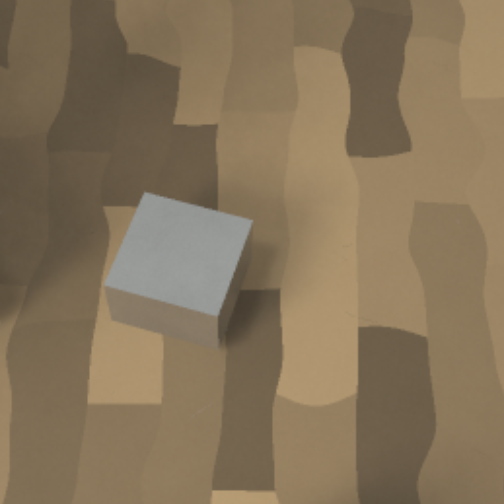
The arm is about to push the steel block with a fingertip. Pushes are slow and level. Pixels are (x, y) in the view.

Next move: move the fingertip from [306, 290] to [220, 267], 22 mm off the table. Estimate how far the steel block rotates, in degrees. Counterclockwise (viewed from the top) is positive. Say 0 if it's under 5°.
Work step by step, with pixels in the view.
In the view, it goes mostly left.
The center of mass is at [181, 271]. Projected to the push's height, it's at [180, 260].
The push's line passes through the center of mass.
Pushing left, through the center of mass, slides it with almost no turn.
Answer: 0
